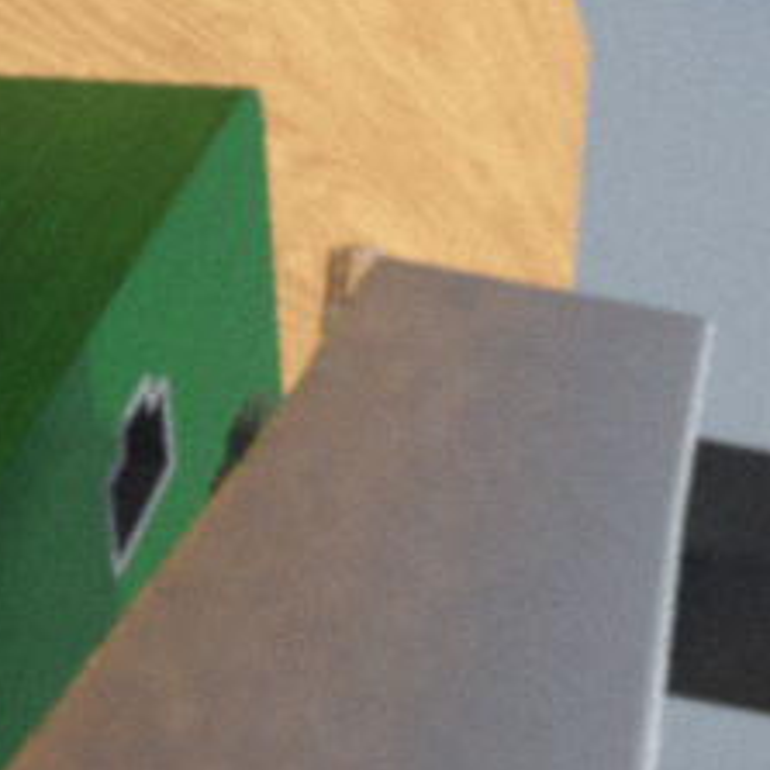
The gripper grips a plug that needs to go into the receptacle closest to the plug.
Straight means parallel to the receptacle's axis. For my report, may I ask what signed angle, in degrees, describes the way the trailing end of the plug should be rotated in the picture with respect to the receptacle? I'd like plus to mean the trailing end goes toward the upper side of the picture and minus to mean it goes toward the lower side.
+8°

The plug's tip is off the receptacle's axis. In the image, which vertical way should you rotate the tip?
Down

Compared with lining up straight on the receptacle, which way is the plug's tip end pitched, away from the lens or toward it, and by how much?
Toward the lens, 2°

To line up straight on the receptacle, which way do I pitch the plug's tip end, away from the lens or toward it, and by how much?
Away from the lens, 2°

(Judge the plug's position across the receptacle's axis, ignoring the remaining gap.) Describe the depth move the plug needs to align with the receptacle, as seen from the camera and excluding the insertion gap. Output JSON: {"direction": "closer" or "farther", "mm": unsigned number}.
{"direction": "farther", "mm": 5.6}
